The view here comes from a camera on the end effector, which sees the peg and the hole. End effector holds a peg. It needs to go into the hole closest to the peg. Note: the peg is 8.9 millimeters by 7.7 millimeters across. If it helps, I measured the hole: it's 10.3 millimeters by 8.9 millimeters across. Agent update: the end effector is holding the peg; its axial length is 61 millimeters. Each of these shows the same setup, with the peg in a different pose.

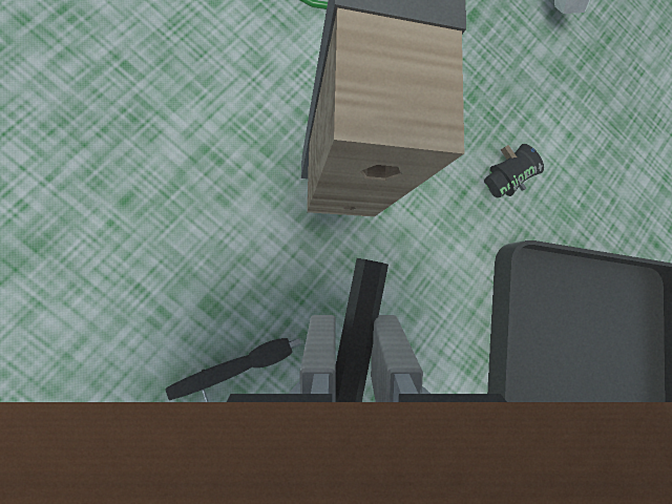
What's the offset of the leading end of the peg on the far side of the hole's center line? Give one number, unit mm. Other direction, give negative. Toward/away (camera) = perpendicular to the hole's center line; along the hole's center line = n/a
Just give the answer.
+7.7
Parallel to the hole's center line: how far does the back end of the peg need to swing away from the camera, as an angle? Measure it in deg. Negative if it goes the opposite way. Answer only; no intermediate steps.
-3

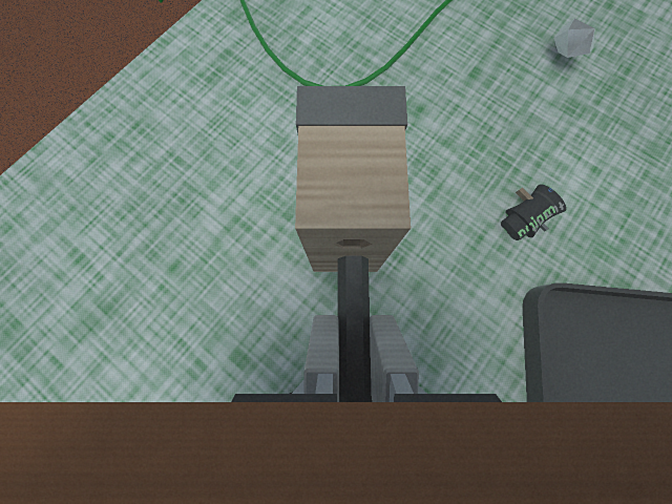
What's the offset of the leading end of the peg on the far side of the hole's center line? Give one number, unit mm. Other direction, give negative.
0.0
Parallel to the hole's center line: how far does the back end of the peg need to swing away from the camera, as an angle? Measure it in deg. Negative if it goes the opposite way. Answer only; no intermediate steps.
0
